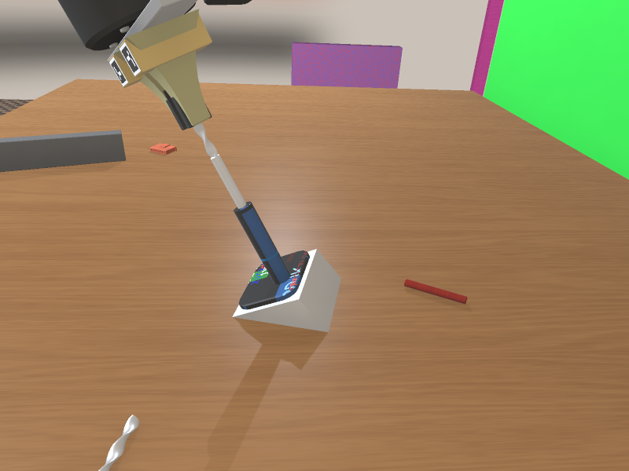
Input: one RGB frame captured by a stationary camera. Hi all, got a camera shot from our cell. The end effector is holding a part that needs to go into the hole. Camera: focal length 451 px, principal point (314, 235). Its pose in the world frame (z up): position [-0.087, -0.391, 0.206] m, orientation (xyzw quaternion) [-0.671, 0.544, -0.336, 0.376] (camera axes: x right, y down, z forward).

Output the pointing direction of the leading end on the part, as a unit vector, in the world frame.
[0.00, -0.46, -0.89]
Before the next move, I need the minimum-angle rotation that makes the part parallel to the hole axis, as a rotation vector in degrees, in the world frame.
[0, 0, 0]
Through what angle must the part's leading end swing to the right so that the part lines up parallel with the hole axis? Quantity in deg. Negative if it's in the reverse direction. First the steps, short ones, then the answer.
Leading end at (242, 207)
50 mm back along its center line: (204, 137)
If it were straight, that would be at (204, 137)
The difference has a component of 0.2 px to the left
At about 1.63 px/mm, that's 0.2 / 1.63 = 0.1 mm
Its rear end leans asin(0.1 / 50) = 0° that way
=> 0
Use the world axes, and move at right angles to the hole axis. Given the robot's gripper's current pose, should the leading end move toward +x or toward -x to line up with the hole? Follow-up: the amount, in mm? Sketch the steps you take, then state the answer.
Move to the right ≈ 0.0 mm, along [0.48, -0.78, 0.40]
Move further from the camera ≈ 2.0 mm, along [0.88, 0.43, -0.22]
x: 0.0 × 0.48 + 2.0 × 0.88 = 1.8 mm
=> 1.8 mm +x
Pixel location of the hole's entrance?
(242, 206)
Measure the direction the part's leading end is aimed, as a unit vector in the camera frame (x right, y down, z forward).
[0.41, 0.83, 0.37]
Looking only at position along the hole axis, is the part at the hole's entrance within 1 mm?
Yes
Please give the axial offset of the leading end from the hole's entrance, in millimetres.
0.2
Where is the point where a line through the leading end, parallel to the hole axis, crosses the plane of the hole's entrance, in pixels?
(242, 207)
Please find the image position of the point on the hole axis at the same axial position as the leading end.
(242, 206)
